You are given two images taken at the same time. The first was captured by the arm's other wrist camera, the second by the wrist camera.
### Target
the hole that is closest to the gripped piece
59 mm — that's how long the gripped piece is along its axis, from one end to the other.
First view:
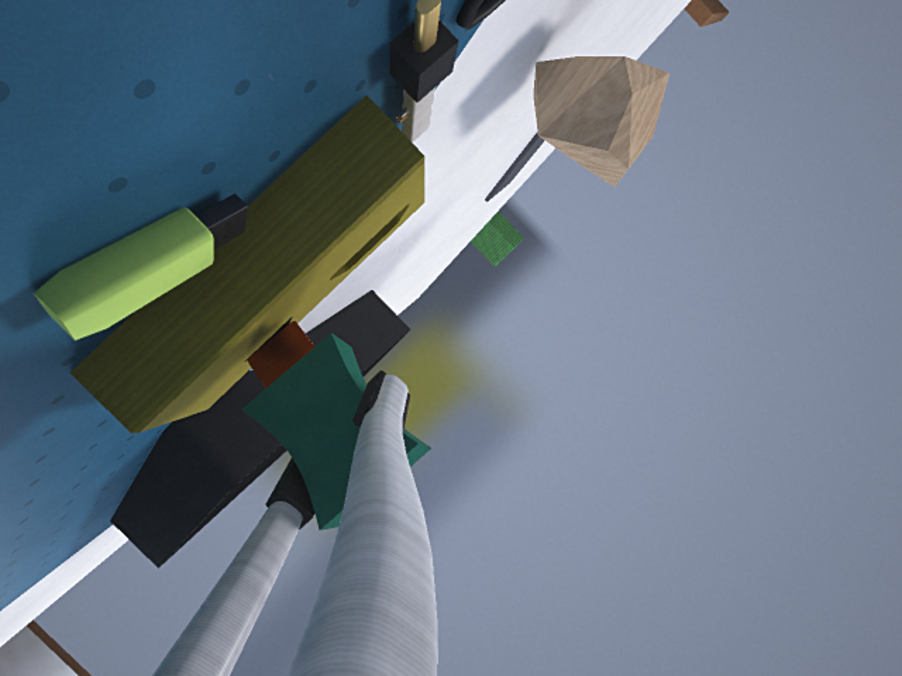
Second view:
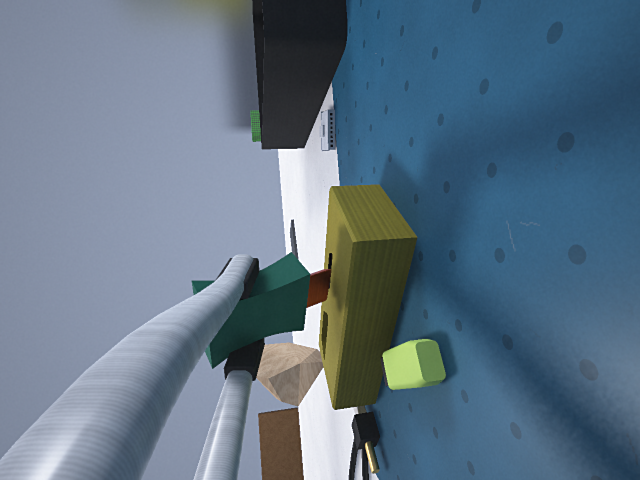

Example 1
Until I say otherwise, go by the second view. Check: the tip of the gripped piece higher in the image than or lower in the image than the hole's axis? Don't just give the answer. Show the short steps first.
Tip at (326, 282), hole at (329, 268)
Gap along the axis ≈ 3.0 mm
Pushed straight in, it lands at (332, 281)
Its miss has a component of 13.3 px toward the bottom of the picture
Scale that way ≈ 2.07 px/mm
Offset = 13.3 / 2.07 = 6.4 mm
Final answer: Lower

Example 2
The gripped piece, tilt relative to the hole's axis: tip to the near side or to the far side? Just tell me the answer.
Far side

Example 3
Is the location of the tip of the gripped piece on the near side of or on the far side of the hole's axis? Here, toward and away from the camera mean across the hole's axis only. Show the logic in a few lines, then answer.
The second view: tip at (326, 282), hole at (329, 268)
The first view: tip at (274, 342), hole at (270, 339)
Let g be the gap along the axis, d the offset away from the second view's camera, and s the offset downward in the second view
s ≈ 6.4 mm
In the second view it looks 2.0 mm out along the axis: 0.98 g + 0.2 d = 2.0
In the first view it looks 0.2 mm across the axis (right is positive): 0.81 d + 0.58 s = 0.2
Solving: g = 2.9 mm, d = -4.3 mm
Final answer: Near side

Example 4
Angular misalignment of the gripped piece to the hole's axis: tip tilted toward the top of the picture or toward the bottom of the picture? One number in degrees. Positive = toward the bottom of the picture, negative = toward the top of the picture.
-12
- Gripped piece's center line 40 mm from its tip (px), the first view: (342, 436)
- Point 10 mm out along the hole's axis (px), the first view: (291, 360)
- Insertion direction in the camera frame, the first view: [-0.69, -0.72, -0.04]
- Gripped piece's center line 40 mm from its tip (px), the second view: (247, 310)
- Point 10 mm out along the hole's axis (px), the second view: (309, 270)
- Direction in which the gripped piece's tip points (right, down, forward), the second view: [0.84, -0.24, 0.49]
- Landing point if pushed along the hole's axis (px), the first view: (267, 335)

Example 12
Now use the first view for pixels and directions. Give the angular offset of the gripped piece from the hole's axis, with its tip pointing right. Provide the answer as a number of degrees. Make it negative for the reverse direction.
7

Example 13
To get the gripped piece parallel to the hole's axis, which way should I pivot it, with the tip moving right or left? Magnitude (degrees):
Left, 7 degrees
